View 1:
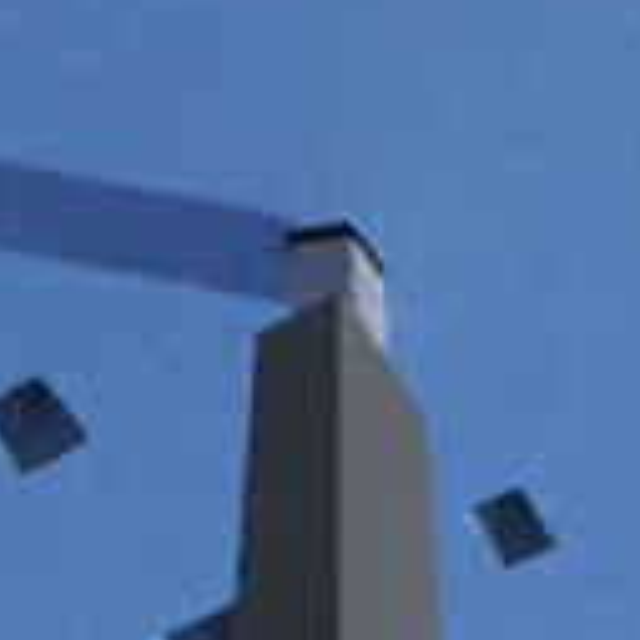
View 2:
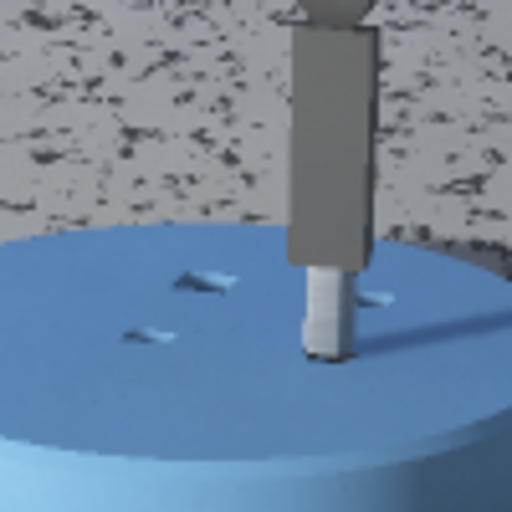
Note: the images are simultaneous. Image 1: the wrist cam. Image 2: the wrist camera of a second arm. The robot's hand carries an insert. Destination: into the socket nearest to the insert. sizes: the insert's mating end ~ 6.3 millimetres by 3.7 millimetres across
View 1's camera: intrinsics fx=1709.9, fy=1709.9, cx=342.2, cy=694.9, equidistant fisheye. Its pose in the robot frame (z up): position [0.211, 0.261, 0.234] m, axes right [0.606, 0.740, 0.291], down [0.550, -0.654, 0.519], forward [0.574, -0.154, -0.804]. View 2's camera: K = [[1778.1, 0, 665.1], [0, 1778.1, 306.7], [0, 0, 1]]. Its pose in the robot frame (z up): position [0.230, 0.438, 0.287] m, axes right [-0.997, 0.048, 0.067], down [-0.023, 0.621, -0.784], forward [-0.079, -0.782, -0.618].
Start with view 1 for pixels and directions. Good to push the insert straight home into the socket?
Yes. It's lined up and straight, so push it straight in.

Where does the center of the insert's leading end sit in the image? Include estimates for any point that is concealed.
(342, 273)

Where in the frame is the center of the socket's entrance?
(339, 265)

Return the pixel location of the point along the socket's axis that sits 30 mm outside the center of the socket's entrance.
(337, 575)

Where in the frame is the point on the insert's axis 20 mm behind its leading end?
(342, 463)

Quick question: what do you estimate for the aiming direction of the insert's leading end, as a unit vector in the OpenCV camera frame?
[0.00, -0.68, 0.73]

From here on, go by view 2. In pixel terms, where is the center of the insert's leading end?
(327, 350)

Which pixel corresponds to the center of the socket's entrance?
(328, 356)

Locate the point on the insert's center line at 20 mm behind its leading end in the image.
(332, 199)

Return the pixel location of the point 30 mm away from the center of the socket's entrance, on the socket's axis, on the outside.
(336, 127)

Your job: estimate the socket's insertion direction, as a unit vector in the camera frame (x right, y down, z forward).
[-0.09, 0.94, 0.32]

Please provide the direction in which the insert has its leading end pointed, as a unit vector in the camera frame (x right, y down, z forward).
[-0.09, 0.94, 0.32]

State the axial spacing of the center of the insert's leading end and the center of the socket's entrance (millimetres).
0.8

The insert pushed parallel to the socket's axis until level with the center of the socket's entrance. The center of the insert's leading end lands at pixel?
(326, 356)

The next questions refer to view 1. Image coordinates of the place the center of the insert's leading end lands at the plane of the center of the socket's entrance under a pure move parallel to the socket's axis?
(342, 266)
